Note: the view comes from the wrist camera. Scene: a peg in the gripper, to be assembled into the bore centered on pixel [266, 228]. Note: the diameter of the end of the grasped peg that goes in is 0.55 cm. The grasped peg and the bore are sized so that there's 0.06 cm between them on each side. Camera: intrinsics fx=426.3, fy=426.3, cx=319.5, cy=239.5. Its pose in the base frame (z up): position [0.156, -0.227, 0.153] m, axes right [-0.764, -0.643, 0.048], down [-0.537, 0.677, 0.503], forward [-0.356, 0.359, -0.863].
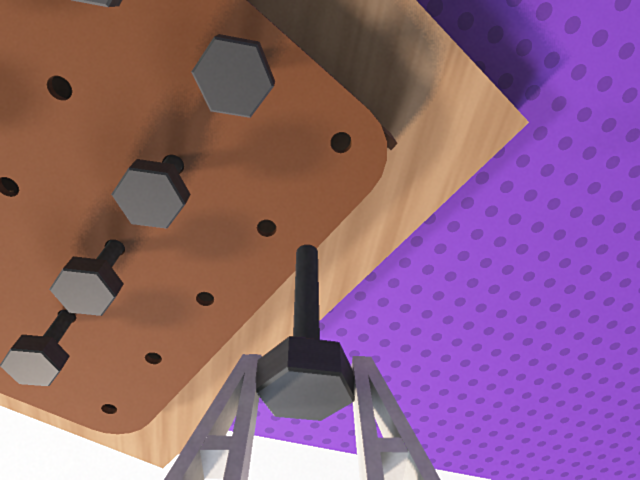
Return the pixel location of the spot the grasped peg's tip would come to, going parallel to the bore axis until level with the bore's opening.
[304, 192]
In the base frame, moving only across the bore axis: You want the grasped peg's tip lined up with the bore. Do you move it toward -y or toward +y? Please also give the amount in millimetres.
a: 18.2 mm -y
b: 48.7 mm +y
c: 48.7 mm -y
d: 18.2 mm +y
d
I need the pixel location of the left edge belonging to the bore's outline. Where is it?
[256, 227]
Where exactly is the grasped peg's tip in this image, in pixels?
[307, 251]
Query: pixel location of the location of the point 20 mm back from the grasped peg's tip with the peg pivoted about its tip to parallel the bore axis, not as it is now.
[309, 301]
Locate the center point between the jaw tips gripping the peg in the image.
[306, 364]
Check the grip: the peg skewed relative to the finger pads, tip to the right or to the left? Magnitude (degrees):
left, 1°
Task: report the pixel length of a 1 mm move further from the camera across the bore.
2.6
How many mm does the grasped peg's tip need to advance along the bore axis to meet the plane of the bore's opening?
36.1 mm
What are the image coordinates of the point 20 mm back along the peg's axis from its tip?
[306, 312]
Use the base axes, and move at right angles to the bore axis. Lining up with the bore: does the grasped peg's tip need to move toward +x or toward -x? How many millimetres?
+x, 1.7 mm
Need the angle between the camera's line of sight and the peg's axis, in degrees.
41°
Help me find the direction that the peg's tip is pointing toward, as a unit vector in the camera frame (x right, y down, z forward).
[-0.02, -0.63, 0.77]
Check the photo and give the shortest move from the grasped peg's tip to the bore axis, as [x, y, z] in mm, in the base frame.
[1.7, 18.2, 0.0]
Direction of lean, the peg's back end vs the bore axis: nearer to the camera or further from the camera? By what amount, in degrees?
further, 9°
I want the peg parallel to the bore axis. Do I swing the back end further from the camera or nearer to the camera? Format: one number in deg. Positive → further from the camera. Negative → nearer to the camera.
-9
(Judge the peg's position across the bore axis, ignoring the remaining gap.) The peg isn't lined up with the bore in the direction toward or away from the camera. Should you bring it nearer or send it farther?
Farther
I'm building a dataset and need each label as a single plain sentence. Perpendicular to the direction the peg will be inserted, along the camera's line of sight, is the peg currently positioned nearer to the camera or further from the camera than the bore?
It is positioned nearer to the camera.
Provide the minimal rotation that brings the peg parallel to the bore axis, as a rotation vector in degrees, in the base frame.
[8, 4, 0]
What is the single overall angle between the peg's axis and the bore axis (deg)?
9°
